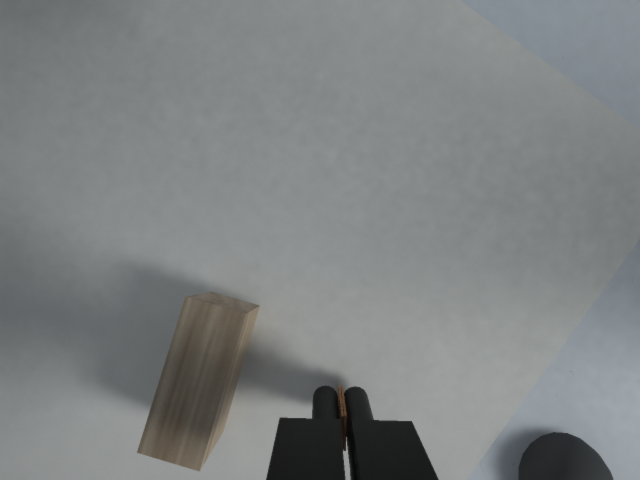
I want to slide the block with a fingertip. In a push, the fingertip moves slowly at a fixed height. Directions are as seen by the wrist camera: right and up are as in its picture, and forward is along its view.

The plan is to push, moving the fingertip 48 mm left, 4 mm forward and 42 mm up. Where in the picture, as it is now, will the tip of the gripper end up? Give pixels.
[234, 303]

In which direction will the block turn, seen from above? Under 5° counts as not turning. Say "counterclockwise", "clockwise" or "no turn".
counterclockwise

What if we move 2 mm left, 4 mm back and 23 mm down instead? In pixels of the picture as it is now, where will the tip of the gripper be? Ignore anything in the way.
[336, 459]

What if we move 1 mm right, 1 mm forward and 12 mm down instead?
[341, 425]

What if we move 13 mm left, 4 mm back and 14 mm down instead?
[311, 438]
